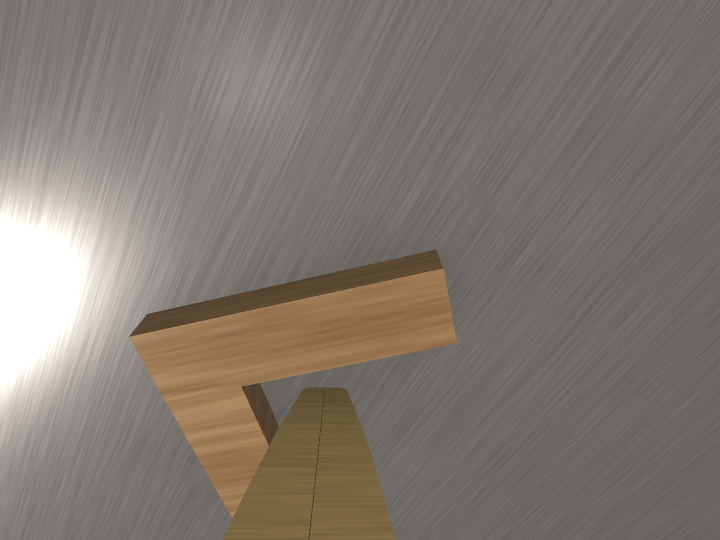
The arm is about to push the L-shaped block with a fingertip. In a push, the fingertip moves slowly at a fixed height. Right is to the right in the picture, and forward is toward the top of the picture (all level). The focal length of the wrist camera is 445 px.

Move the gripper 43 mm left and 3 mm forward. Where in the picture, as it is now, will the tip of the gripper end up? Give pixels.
(188, 385)

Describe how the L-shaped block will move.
It slides along with almost no turn.

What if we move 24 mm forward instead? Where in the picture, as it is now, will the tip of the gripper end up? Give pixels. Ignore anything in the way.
(323, 329)

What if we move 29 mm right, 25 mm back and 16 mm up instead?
(419, 490)
